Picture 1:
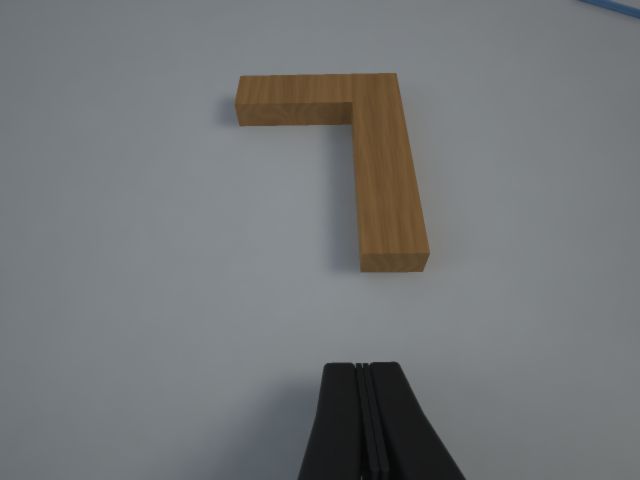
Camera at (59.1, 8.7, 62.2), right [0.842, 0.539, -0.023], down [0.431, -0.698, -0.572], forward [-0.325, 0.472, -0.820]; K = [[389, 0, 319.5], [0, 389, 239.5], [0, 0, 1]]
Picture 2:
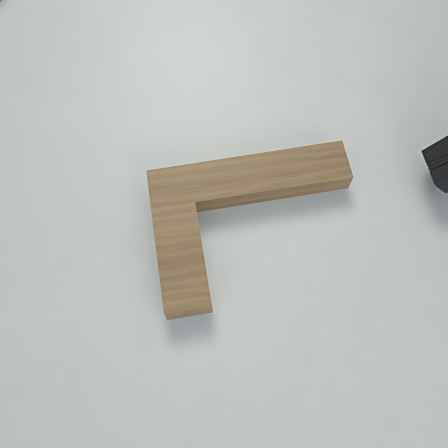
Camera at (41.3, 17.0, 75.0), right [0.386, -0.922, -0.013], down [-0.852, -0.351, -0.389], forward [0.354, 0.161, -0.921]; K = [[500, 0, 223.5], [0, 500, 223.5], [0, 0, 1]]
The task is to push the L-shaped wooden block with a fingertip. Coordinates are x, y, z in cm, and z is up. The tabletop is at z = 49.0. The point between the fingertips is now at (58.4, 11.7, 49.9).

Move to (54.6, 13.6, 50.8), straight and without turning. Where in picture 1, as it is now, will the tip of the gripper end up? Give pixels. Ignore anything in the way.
(293, 271)

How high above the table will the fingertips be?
1.8 cm

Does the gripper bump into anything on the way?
No.

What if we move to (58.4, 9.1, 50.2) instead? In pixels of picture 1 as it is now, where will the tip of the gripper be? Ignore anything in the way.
(314, 475)

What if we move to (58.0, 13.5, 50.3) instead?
(379, 332)

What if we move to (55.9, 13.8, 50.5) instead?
(328, 291)

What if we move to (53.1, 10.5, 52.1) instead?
(186, 305)

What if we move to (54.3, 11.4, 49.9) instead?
(251, 332)
